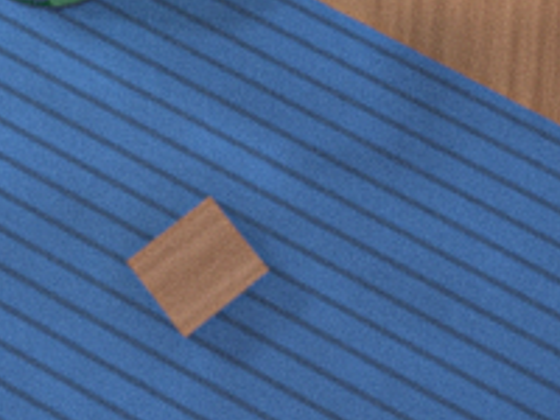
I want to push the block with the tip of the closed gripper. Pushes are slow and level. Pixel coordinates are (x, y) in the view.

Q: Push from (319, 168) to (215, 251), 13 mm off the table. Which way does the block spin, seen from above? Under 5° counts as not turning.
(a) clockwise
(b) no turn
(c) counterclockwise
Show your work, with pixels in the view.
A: In the view, it goes mostly left.
The center of mass is at (197, 267).
The push's line passes through the center of mass.
Pushing left, through the center of mass, slides it with almost no turn.
Answer: b
